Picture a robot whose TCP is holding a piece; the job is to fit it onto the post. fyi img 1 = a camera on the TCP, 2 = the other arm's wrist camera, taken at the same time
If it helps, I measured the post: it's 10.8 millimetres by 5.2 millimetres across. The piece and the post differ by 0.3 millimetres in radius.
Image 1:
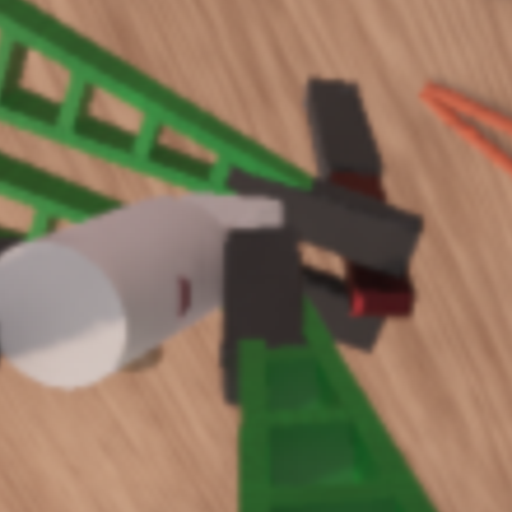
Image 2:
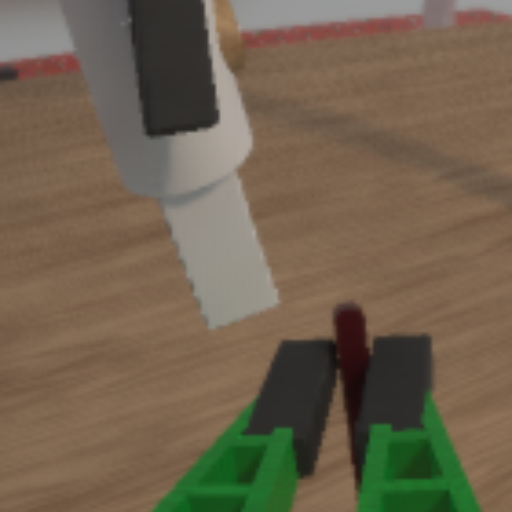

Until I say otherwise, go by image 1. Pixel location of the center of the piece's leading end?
[235, 228]
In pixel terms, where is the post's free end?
[385, 308]
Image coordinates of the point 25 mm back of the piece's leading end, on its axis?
[161, 263]
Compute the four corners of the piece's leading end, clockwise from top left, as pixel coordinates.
[189, 191], [282, 199], [282, 265], [190, 255]
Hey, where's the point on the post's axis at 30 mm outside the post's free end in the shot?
[409, 405]
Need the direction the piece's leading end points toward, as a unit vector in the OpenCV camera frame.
[0.38, -0.05, 0.92]
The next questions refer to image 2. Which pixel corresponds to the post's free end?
[346, 305]
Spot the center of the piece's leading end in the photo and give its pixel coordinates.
[233, 289]
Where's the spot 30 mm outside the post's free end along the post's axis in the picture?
[328, 134]
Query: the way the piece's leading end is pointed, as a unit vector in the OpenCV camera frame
[0.16, 0.86, 0.49]
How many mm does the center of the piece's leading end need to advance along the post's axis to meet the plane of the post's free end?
8.4 mm
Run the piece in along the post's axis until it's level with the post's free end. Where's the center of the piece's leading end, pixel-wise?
[240, 346]
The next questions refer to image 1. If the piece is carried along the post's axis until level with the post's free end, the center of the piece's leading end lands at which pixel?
[234, 206]
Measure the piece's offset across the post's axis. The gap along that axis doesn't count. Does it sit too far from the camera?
No.
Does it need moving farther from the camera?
Yes.
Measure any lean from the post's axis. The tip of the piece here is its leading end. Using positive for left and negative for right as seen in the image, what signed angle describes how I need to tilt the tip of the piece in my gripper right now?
23°
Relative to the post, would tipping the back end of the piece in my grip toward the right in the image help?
Yes
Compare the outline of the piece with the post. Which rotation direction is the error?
Counterclockwise
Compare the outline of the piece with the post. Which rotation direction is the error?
Counterclockwise
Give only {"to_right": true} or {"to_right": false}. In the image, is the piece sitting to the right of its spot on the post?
{"to_right": false}
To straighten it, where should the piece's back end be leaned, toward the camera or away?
It should be leaned away from the camera.
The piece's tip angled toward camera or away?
away
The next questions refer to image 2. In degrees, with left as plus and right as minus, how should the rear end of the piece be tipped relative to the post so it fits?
-10°
